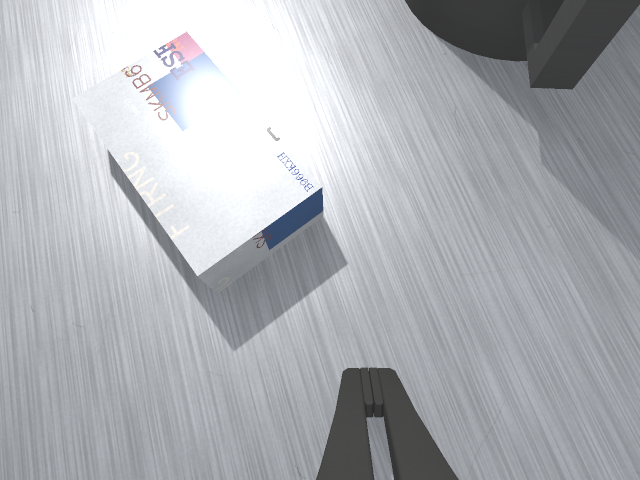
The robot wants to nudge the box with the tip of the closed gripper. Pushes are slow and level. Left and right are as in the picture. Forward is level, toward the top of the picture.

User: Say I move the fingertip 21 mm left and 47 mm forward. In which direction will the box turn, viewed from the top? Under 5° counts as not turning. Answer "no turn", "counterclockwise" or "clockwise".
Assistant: counterclockwise

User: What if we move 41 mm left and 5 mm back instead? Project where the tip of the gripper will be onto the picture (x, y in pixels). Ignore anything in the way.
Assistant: (209, 396)

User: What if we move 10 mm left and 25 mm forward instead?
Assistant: (327, 279)

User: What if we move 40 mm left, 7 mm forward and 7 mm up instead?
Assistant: (212, 343)
